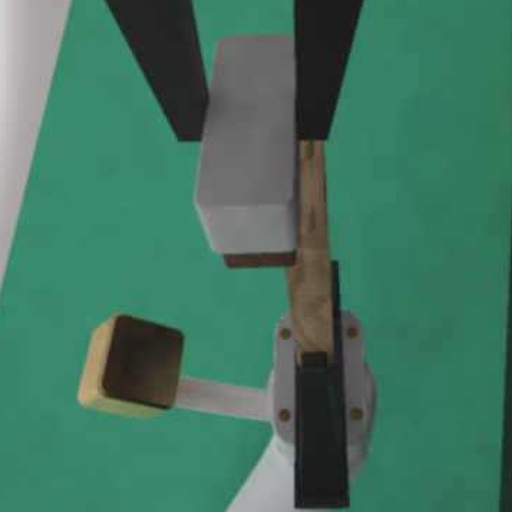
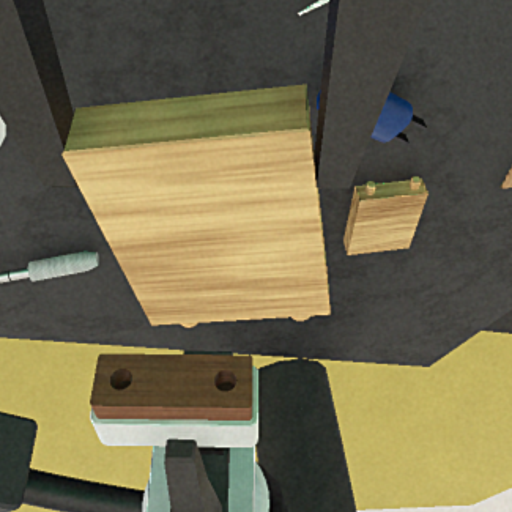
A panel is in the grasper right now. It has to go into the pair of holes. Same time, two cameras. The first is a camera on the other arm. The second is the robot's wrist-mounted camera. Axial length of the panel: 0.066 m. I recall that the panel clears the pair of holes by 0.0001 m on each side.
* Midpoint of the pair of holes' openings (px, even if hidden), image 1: [264, 183]
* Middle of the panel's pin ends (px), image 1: [303, 170]
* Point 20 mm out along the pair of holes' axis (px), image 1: [273, 230]
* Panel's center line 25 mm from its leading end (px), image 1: [308, 230]
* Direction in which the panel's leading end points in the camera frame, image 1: [-0.06, -0.75, -0.66]
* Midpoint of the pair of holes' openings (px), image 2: [173, 379]
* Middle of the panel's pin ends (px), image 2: [245, 314]
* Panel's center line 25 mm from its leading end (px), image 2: [227, 256]
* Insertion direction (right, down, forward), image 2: [0.01, 0.67, 0.74]
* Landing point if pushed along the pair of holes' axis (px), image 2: [245, 354]
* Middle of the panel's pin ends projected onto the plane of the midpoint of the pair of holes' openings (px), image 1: [298, 118]

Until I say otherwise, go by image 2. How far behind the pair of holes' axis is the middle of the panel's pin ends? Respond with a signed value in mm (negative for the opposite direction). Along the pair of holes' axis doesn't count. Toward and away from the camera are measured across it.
4

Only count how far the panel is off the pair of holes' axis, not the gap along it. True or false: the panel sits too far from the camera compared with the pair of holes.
True

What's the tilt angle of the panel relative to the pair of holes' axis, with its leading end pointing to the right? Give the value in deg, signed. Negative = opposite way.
8

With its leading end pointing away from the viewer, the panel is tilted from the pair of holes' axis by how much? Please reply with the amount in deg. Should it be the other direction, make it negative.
-1
